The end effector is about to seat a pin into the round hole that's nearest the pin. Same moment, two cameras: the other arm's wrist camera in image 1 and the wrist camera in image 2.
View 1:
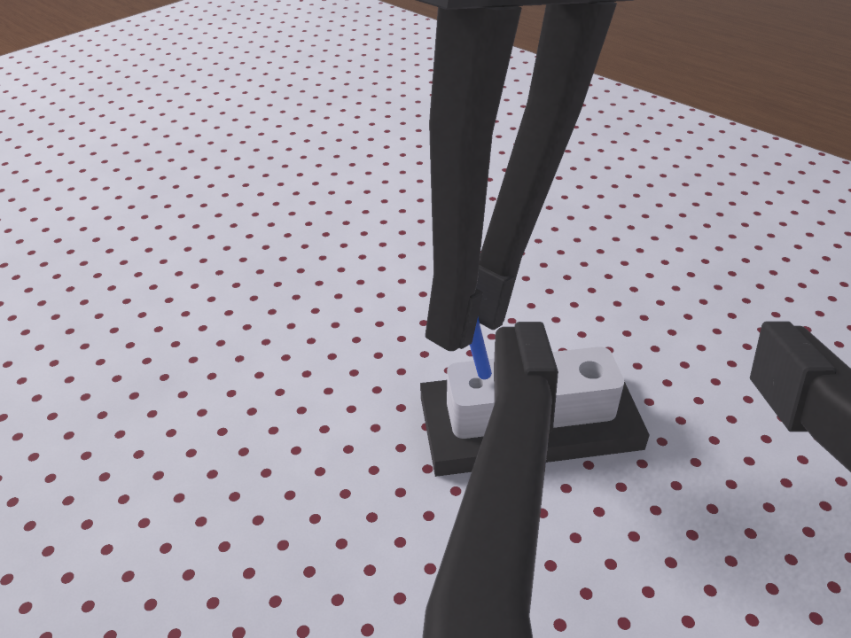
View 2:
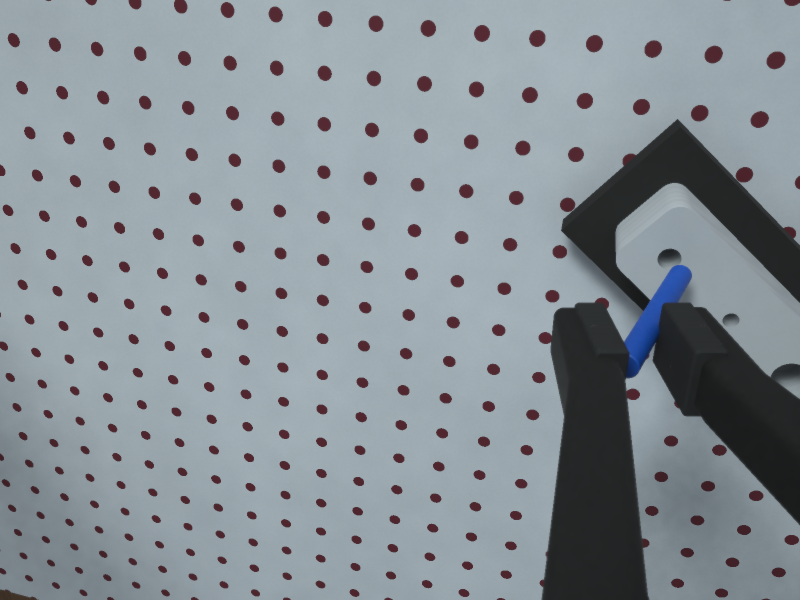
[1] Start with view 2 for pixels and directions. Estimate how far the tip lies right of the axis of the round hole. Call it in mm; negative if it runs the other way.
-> 2.2
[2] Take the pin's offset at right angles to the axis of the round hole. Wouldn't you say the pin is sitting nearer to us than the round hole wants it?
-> No
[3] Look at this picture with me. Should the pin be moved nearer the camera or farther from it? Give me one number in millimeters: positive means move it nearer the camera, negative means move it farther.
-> +3.1 mm
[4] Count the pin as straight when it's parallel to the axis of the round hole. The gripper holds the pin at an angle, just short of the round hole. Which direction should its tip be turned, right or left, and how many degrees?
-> Left, 15.1 degrees
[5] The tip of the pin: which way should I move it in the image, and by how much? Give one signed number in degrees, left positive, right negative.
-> 15.1°
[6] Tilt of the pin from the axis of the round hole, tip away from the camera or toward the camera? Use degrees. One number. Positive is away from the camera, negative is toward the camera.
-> 5.5
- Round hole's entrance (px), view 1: (476, 383)
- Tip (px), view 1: (484, 373)
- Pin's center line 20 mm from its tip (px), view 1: (478, 349)
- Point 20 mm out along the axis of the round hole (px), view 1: (477, 351)
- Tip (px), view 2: (680, 274)
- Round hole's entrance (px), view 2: (669, 259)
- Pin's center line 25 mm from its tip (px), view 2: (659, 309)
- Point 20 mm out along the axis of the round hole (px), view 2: (674, 288)
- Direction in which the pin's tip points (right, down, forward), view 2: [0.50, -0.38, 0.78]
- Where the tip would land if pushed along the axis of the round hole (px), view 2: (679, 267)
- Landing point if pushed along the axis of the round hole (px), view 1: (484, 381)
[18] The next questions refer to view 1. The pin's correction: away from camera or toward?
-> Toward the camera.
